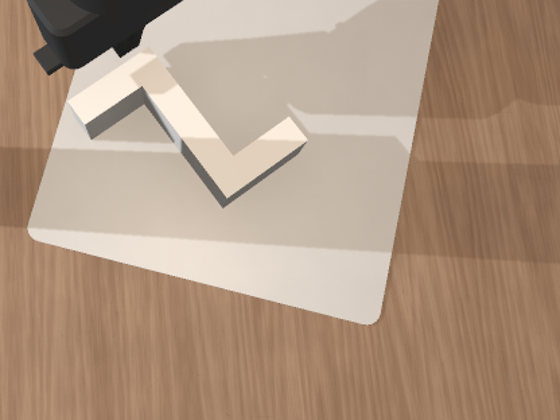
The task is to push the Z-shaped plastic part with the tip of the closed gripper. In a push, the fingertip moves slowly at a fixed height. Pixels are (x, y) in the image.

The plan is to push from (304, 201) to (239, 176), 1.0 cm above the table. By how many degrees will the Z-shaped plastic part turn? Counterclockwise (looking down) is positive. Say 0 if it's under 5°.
0
